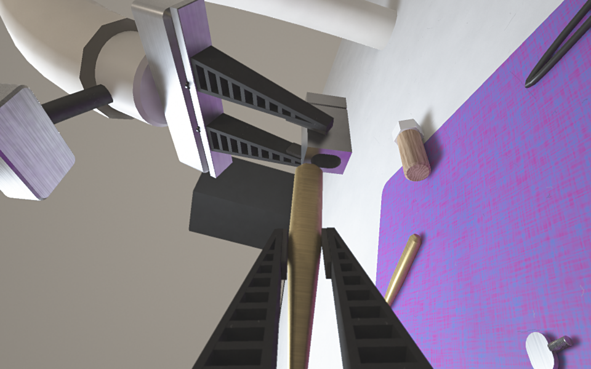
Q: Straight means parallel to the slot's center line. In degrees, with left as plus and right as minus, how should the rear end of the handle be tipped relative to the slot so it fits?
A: -3°

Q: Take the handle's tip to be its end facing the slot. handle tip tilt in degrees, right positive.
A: 3

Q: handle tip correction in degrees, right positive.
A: -3

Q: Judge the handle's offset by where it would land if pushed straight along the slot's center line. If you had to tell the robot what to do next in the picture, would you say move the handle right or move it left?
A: I'd say move it right.

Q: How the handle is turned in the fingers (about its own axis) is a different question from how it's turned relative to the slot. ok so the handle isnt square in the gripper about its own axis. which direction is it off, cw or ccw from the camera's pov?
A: cw

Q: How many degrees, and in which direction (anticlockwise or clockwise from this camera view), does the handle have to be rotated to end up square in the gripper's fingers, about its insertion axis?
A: 10°, anticlockwise

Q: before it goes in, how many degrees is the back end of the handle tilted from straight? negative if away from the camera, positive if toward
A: +6°
